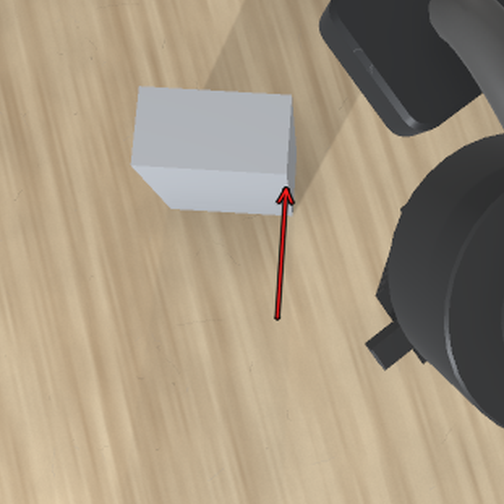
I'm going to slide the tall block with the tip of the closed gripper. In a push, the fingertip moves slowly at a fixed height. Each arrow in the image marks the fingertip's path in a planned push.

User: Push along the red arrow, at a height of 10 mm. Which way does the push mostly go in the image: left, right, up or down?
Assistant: up

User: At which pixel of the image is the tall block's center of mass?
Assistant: (224, 158)

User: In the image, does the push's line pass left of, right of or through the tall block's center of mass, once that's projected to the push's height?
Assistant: Right of it

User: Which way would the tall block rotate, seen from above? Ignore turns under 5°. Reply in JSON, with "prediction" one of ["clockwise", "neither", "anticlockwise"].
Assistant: {"prediction": "anticlockwise"}
